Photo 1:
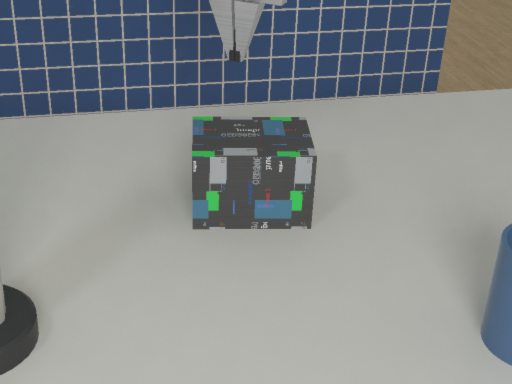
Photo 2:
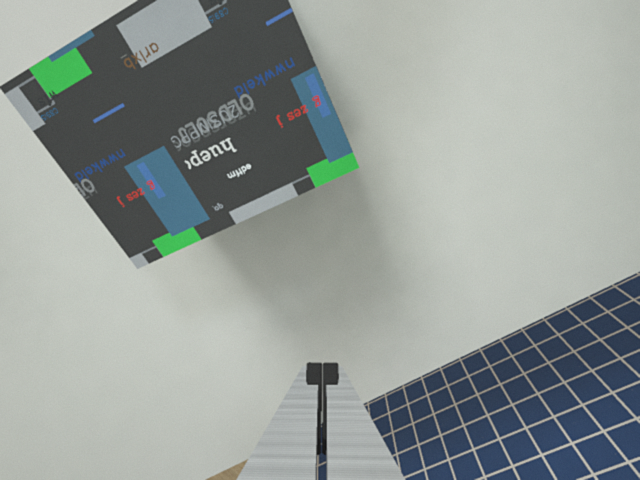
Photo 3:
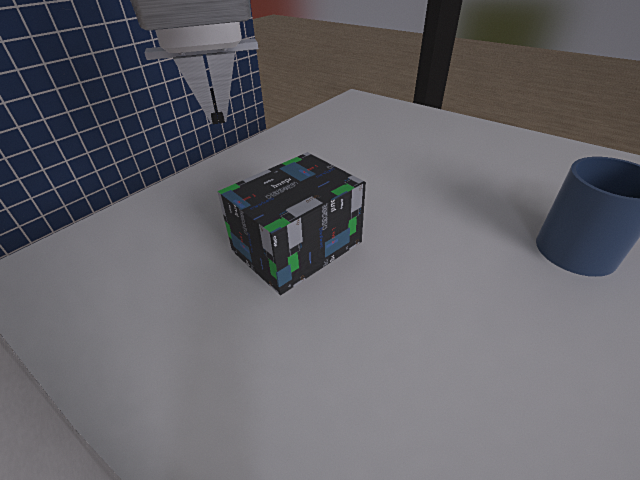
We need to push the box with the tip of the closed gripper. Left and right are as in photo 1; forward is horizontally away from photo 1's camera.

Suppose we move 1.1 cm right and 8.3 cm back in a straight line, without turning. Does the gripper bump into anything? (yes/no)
no
